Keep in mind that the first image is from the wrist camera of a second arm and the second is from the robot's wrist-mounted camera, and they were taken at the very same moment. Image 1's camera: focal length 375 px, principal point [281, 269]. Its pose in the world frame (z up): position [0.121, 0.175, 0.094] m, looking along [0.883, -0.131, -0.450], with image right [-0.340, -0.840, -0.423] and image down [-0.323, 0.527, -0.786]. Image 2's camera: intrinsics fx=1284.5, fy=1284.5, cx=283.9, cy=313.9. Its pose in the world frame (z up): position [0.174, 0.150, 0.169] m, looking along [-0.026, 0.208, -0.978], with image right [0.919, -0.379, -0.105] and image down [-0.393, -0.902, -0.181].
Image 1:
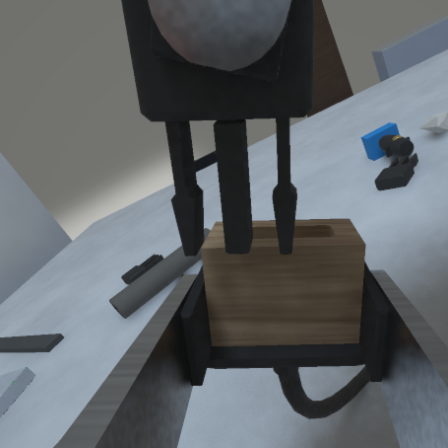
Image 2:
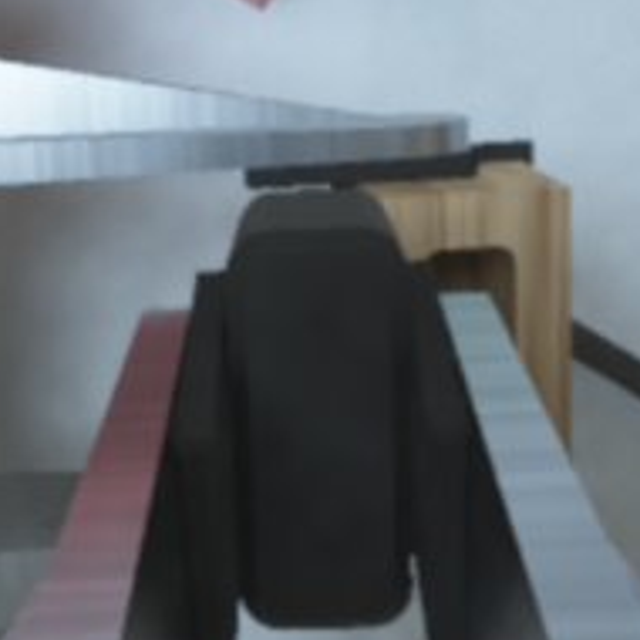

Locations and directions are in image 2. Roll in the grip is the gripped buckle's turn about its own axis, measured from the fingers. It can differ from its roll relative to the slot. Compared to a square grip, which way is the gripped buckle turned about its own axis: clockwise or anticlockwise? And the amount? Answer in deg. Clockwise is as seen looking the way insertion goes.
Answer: Clockwise, 1°
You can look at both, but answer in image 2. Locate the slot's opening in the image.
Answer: [472, 362]
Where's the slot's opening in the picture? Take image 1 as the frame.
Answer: [282, 231]
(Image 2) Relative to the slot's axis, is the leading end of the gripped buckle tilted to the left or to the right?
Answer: Right
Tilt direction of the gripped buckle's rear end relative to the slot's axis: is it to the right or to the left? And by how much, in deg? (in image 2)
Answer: Left, 2°
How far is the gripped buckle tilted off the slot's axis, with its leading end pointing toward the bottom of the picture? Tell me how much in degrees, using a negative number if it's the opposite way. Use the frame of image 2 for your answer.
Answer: 0
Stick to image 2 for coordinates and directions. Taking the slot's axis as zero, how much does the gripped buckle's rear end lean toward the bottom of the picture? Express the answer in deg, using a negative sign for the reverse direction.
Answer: 0
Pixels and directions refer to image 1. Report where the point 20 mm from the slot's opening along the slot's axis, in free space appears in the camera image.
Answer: [279, 110]
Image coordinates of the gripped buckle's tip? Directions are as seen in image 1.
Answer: [240, 247]
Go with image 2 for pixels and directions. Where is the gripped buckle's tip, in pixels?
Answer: [314, 295]
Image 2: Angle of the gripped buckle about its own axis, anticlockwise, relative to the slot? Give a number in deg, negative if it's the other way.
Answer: -1
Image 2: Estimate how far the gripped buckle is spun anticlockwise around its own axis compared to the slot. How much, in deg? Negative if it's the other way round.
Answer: -1
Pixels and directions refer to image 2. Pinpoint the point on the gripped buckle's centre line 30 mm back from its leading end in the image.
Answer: [320, 412]
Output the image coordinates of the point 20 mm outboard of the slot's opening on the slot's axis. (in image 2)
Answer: [524, 444]
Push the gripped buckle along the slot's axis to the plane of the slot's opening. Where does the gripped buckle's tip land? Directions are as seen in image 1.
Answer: [241, 257]
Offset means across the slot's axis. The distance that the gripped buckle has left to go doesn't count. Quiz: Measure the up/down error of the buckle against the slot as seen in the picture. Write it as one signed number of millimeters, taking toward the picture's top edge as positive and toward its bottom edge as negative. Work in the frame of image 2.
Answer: +5.7 mm
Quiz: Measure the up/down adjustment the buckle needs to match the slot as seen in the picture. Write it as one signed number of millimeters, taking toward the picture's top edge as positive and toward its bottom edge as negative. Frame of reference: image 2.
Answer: -5.7 mm
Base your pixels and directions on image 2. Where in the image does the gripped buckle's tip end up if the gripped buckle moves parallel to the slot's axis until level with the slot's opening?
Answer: [313, 291]
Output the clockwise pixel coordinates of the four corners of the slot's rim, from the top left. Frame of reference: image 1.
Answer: [234, 227], [330, 224], [336, 236], [229, 239]
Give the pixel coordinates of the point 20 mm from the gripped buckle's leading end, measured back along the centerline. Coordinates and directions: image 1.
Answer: [228, 99]
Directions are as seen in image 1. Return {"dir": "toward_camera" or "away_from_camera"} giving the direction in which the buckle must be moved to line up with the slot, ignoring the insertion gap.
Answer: {"dir": "away_from_camera"}
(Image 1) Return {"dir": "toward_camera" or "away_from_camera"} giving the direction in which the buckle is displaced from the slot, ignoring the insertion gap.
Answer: {"dir": "toward_camera"}
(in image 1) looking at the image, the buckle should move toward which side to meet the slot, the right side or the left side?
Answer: the right side
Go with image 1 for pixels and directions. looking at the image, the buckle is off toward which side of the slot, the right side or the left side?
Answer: the left side
